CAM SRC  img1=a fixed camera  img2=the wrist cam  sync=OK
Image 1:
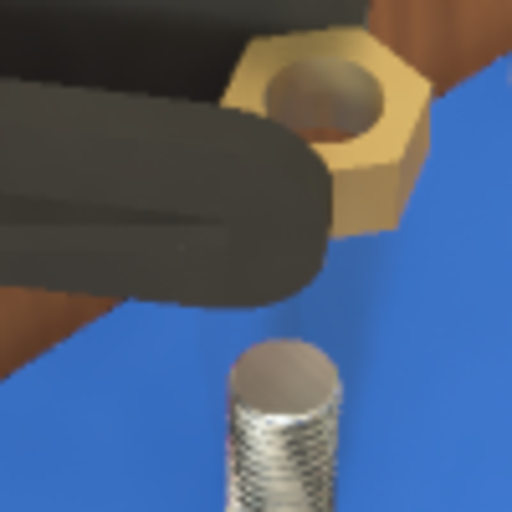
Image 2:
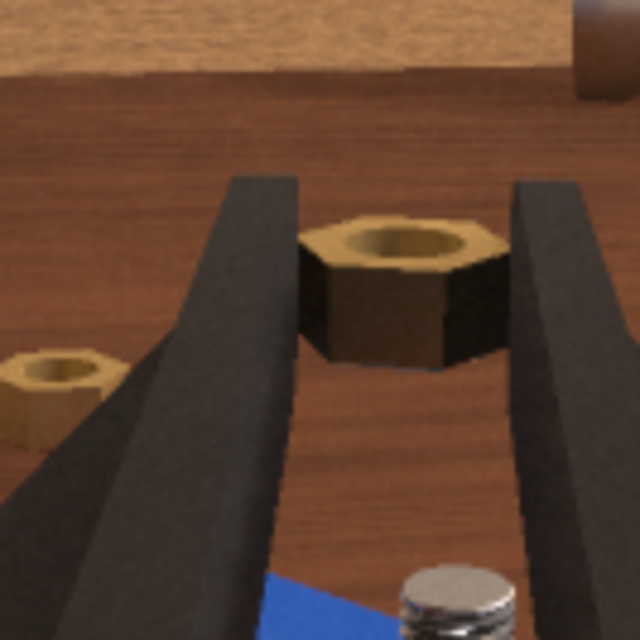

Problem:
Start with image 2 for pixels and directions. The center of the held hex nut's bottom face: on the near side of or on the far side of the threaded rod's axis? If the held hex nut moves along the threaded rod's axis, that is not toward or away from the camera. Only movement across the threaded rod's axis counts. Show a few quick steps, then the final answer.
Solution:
Image 2: leading end at (403, 340), threaded rod at (457, 586)
Image 1: leading end at (322, 171), threaded rod at (284, 378)
Let g be the gap along the axis, d the offset away from image 2's camera, and s the offset to the right in image 2
s ≈ -5.0 mm
In image 2 it looks 20.3 mm out along the axis: 0.92 g + 0.4 d + 0.01 s = 20.3
In image 1 it looks 2.8 mm across the axis (right is positive): 0.99 d - 0.14 s = 2.8
Solving: g = 21.2 mm, d = 2.1 mm
Final answer: Far side
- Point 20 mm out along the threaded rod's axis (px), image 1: (288, 221)
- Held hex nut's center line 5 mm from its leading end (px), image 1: (323, 129)
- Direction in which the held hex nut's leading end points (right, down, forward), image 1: [-0.01, 0.59, 0.81]
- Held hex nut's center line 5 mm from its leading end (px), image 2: (403, 283)
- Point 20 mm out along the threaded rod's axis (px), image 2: (463, 364)
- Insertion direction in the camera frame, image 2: [-0.02, 0.96, 0.27]
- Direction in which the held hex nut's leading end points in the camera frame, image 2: [-0.02, 0.96, 0.27]
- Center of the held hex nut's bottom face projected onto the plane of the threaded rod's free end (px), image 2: (399, 575)
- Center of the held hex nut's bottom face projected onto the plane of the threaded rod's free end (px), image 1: (316, 338)

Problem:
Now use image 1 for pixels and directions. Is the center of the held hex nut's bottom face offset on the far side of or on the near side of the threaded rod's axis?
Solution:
Far side

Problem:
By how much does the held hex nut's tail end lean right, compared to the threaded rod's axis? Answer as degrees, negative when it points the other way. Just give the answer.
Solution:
0

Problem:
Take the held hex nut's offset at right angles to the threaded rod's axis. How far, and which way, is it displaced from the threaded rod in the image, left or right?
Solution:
2.8 mm right
